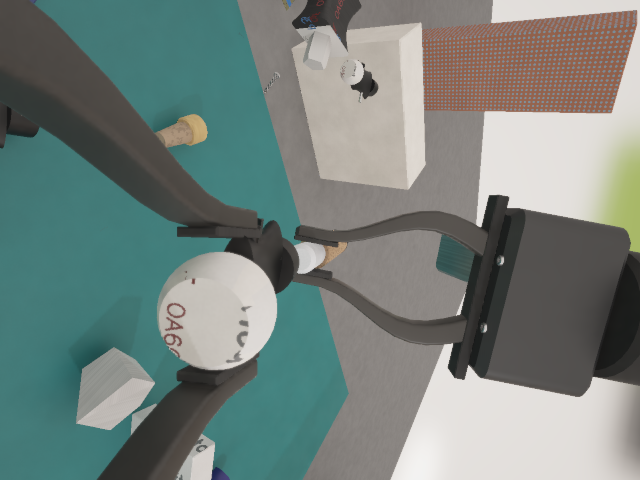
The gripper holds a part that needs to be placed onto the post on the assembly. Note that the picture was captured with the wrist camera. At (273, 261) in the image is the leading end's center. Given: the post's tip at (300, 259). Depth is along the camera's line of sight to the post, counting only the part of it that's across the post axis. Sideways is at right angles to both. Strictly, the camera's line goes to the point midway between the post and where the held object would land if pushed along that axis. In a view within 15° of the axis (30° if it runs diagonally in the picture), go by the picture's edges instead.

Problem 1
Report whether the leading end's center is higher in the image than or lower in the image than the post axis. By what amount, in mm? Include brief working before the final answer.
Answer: Leading end at (273, 261), post at (300, 259)
Gap along the axis ≈ 38.2 mm
Pushed straight on, it lands at (298, 251)
Its miss has a component of 8.2 px up in the image
Scale that way ≈ 2.11 px/mm
Offset = 8.2 / 2.11 = 3.9 mm
Answer: 3.9 mm higher

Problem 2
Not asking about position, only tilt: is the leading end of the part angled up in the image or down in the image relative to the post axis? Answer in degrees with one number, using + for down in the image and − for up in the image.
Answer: -6

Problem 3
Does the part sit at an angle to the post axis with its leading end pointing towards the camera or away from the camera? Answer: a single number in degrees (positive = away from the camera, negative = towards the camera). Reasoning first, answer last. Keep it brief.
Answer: Leading end at (273, 261)
50 mm back along its center line: (227, 301)
If it were straight, that would be at (212, 285)
The difference has a component of 6.5 px towards the camera
At about 3.69 px/mm, that's 6.5 / 3.69 = 1.8 mm
Its tail end leans asin(1.8 / 50) = 2° that way, so its leading end points away from the camera
Answer: +2

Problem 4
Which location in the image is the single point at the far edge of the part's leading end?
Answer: (251, 271)

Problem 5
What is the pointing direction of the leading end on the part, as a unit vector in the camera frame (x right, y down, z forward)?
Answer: [0.12, -0.16, 0.98]

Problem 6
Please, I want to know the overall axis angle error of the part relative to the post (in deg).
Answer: 6
